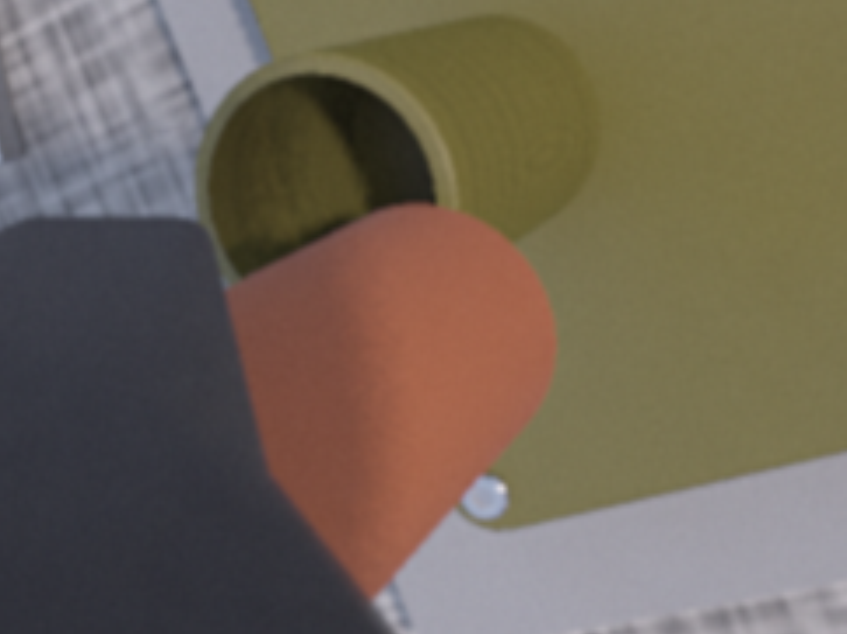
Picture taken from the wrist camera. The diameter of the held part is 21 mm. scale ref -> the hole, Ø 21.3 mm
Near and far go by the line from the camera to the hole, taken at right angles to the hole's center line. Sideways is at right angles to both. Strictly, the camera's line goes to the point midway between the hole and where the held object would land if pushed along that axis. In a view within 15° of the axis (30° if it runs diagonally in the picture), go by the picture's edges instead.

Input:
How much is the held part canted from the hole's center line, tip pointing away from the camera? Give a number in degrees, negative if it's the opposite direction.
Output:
+1

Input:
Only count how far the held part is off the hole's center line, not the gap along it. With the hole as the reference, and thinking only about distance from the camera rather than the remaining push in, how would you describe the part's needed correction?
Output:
Further from the camera
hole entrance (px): [317, 201]
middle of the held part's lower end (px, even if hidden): [429, 332]
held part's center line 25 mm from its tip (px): [296, 436]
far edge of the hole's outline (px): [225, 257]
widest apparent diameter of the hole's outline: 255 px
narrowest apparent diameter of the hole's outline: 224 px
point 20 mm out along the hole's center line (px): [197, 252]
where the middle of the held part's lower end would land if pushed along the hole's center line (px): [445, 321]
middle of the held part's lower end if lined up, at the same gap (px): [299, 209]
